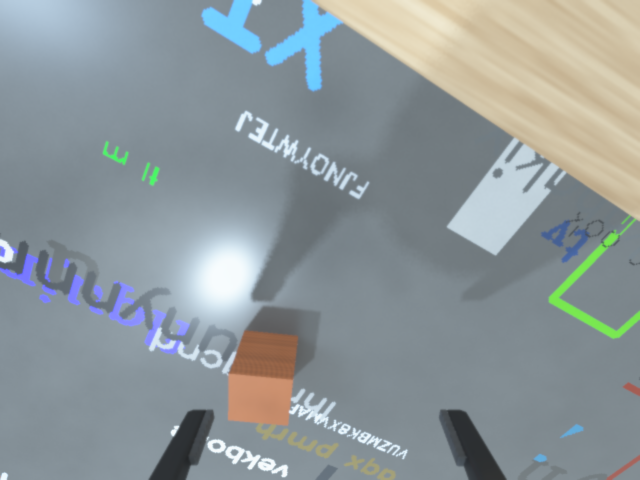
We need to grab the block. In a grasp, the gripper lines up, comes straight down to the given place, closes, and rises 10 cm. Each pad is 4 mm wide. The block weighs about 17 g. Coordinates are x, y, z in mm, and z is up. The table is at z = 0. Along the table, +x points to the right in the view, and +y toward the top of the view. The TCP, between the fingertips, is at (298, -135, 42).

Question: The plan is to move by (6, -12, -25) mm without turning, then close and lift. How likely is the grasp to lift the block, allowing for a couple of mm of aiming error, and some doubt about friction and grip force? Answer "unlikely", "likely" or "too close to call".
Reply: unlikely

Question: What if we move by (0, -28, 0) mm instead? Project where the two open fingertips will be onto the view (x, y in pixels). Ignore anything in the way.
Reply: (223, 463) and (429, 463)

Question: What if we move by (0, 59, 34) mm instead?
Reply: (119, 350) and (543, 349)

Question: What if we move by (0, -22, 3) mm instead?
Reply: (220, 460) and (434, 461)
